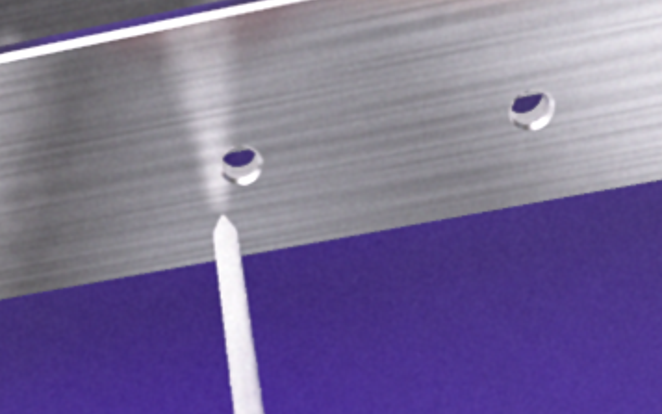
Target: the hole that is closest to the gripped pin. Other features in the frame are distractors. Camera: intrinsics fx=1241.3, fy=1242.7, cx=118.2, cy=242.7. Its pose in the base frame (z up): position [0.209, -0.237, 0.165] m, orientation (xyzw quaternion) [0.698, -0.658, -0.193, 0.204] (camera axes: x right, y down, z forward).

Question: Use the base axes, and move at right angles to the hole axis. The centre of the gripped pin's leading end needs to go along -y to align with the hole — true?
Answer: Yes

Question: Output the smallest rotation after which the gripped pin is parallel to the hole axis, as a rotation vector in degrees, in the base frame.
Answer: [0, 0, 0]

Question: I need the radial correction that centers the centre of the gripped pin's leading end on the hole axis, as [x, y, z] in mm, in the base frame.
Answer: [5.9, -1.1, 0.0]

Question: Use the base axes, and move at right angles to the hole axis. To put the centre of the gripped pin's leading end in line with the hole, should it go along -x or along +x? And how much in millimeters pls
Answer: +x, 5.9 mm

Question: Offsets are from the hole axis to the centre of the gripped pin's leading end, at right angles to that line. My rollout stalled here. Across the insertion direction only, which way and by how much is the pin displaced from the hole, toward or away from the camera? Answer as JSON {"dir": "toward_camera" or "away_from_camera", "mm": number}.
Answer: {"dir": "away_from_camera", "mm": 5.5}

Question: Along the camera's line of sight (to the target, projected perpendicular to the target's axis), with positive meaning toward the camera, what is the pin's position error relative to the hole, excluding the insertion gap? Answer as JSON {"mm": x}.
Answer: {"mm": -5.5}

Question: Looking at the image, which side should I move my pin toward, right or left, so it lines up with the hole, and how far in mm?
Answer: Right, 2.4 mm

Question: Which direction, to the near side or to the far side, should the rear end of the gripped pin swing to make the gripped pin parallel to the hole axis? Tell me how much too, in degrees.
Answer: 0 degrees
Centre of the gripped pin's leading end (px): (223, 216)
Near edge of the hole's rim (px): (238, 148)
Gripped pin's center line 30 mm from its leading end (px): (248, 412)
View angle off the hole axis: 29 degrees
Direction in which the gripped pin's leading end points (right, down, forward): [0.00, -0.54, 0.84]
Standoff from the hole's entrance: 0.2 mm
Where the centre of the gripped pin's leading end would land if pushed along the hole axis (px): (222, 215)
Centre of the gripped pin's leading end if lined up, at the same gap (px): (240, 165)
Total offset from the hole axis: 6.0 mm
